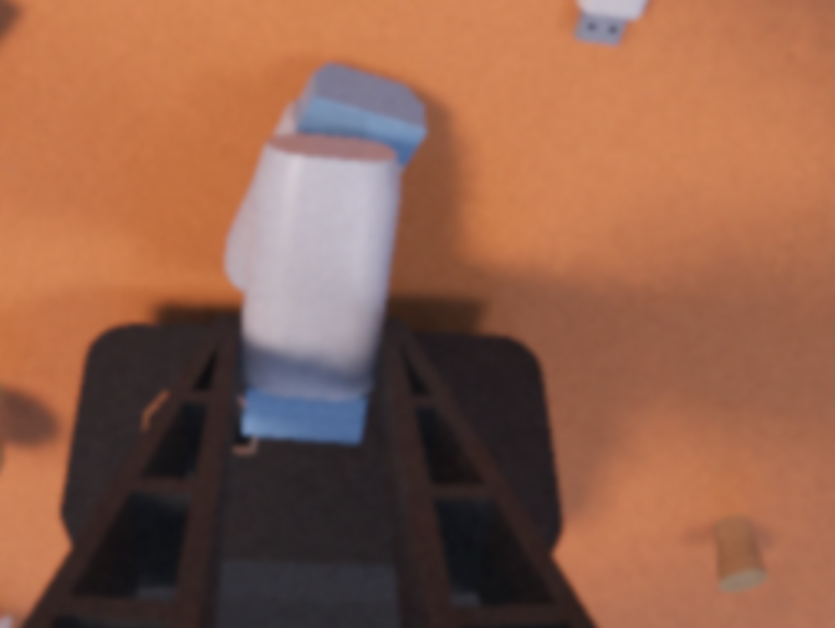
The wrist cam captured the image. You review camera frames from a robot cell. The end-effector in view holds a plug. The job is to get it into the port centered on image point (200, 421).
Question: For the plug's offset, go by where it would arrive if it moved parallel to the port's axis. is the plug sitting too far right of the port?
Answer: yes

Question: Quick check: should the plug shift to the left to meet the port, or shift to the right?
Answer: It should shift to the left.

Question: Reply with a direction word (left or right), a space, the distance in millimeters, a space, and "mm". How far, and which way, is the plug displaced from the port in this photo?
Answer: right 18 mm

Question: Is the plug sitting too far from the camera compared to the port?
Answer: No

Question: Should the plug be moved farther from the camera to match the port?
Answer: Yes

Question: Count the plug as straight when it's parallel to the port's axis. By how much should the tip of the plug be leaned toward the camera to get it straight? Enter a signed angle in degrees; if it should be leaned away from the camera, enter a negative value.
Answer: -26°

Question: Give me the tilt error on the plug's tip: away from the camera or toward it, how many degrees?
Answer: Toward the camera, 26°

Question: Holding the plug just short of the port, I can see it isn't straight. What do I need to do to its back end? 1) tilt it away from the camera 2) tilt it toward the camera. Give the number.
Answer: 2

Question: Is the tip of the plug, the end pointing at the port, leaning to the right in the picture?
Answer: No

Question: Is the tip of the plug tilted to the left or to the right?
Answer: The tip is tilted to the left.

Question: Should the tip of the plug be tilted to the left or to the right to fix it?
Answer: The tip should be tilted to the right.
